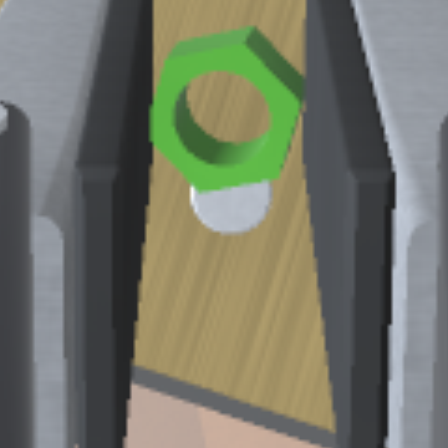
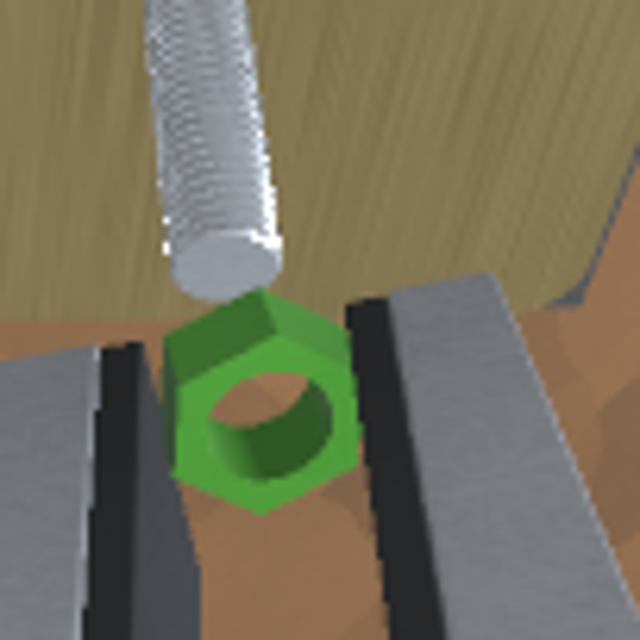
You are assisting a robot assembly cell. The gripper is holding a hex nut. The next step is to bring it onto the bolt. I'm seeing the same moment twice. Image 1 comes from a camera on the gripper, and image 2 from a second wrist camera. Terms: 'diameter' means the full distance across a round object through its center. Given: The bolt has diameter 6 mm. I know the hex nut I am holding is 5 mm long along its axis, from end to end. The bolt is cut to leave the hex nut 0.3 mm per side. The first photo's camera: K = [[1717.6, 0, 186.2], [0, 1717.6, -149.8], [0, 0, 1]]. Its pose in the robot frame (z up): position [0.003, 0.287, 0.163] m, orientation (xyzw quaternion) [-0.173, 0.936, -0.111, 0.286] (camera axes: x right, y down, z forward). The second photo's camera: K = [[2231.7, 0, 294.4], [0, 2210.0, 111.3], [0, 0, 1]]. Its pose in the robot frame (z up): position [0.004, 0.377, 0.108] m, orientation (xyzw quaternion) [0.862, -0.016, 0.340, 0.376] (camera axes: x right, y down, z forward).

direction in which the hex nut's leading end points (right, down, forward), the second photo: [-0.22, -0.44, 0.87]
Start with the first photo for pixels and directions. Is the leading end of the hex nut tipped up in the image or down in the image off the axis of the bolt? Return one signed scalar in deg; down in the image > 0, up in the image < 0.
-19
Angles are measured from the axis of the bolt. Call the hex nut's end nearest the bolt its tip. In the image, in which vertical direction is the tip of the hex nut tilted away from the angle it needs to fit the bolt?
Up
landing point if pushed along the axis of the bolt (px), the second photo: [245, 343]
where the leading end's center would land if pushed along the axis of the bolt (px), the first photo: [233, 98]
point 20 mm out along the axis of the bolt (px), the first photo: [234, 197]
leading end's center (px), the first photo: [233, 97]
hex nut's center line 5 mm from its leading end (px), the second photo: [269, 425]
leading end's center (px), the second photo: [249, 373]
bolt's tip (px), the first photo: [231, 192]
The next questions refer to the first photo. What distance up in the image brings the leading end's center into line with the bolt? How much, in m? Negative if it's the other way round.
-0.0066
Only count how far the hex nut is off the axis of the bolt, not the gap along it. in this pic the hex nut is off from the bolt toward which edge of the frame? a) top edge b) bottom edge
a
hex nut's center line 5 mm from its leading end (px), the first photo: [222, 118]
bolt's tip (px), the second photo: [226, 268]
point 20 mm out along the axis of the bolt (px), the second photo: [267, 609]
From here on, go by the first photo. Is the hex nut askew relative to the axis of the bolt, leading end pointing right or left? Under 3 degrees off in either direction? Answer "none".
right
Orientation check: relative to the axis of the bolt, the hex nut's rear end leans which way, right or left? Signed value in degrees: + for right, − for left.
-10
